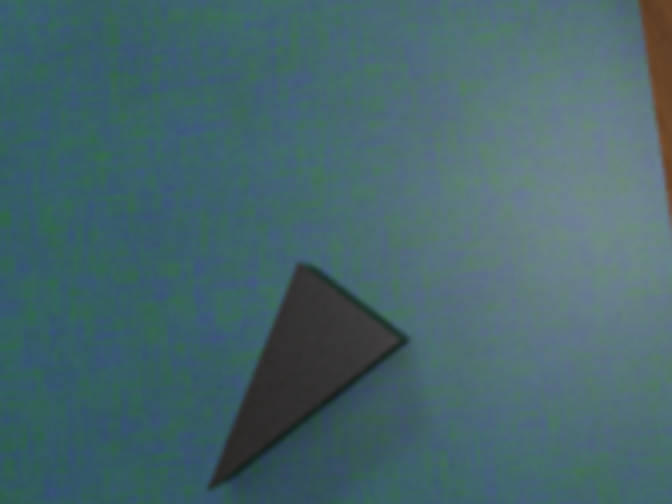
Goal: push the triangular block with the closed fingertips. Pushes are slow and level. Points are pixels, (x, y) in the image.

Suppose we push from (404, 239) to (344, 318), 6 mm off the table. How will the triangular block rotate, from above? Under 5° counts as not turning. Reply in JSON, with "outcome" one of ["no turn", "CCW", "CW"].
{"outcome": "no turn"}
